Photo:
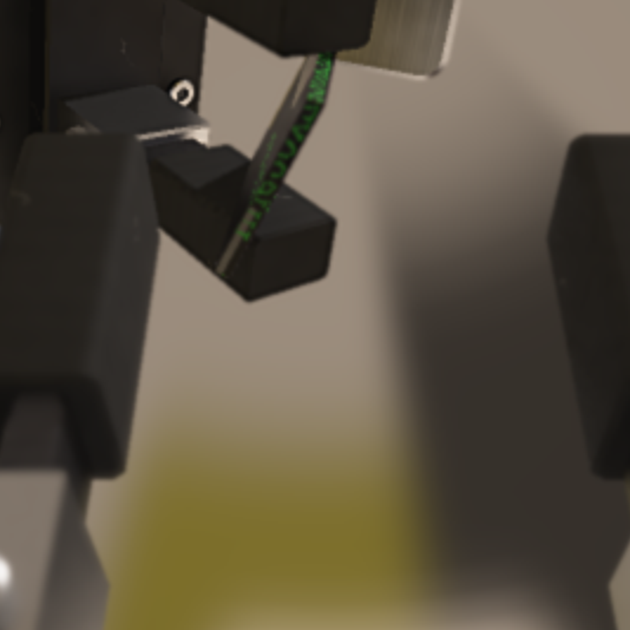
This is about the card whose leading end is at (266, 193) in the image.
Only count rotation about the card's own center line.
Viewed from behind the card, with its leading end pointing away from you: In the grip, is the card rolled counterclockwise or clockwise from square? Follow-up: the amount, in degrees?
19° counterclockwise

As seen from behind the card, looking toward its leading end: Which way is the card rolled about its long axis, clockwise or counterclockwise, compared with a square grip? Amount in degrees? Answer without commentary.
19° counterclockwise

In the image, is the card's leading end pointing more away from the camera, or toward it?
Toward
